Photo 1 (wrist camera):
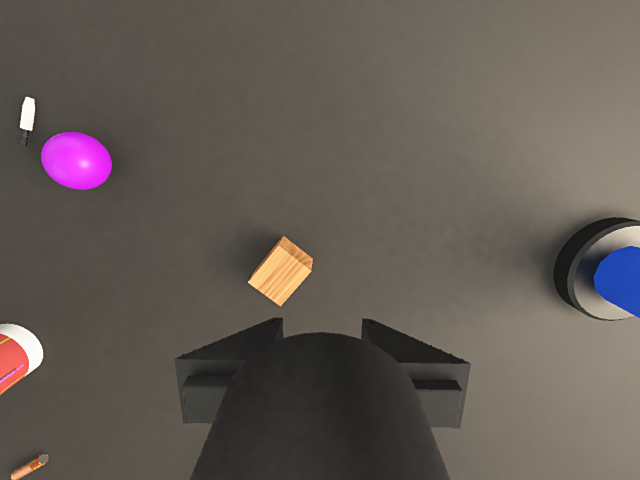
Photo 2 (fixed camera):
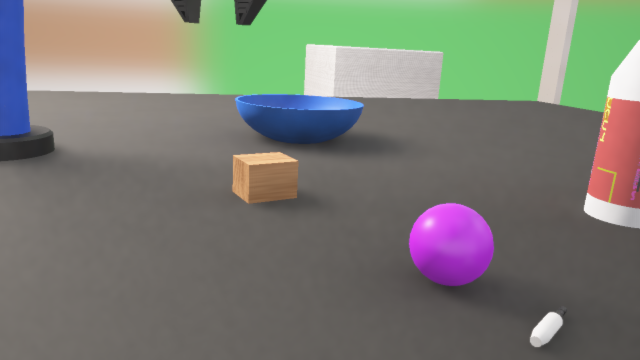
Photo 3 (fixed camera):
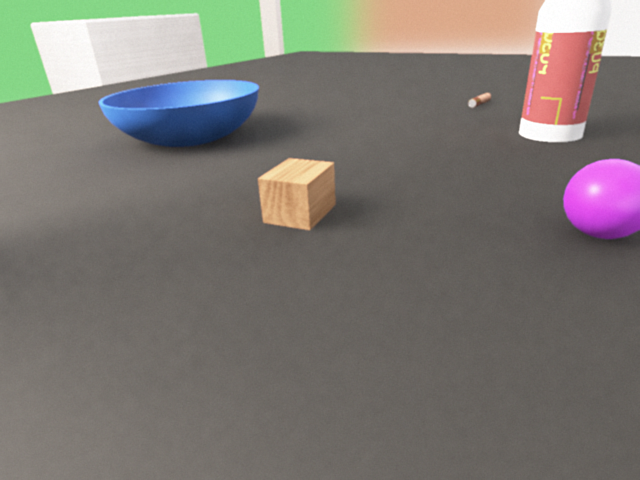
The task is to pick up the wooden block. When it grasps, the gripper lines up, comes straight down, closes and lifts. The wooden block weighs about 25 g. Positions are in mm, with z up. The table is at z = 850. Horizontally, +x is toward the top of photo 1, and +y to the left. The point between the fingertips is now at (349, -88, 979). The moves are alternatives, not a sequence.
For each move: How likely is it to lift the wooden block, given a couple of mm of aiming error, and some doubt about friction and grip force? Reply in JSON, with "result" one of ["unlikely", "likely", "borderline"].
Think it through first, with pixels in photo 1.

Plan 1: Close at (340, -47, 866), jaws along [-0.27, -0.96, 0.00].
Open fingertips: (253, 260) and (297, 271)
Their height above the table: 16 mm
Way in: a finger hits the wooden block at (294, 284).
Answer: {"result": "unlikely"}

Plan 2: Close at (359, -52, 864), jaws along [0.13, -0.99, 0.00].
Open fingertips: (257, 246) and (303, 241)
Their height above the table: 14 mm
Way in: clear.
The fingers overlap it by 16 mm from their tips.
They meet a corner or a slope.
That's too steep for friction to hold.
Answer: {"result": "unlikely"}
